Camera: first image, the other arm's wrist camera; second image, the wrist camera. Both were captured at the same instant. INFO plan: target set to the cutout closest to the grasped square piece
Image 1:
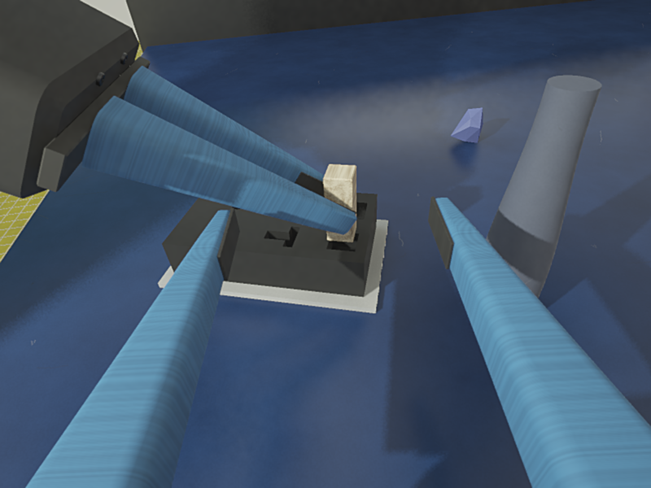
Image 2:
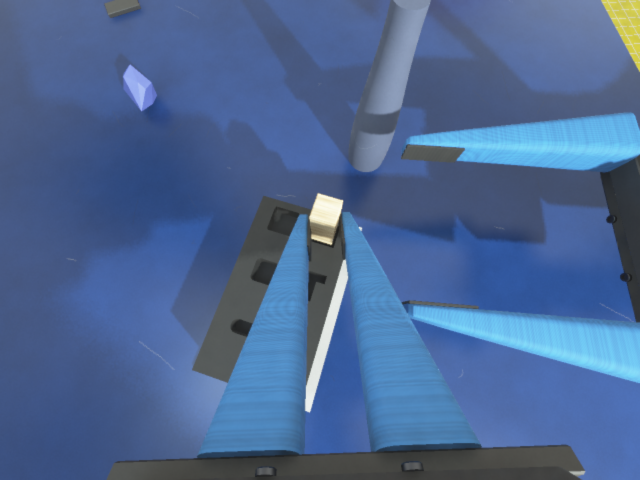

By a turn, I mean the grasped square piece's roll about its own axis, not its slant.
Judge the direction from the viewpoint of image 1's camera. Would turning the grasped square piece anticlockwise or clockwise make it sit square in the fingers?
Anticlockwise
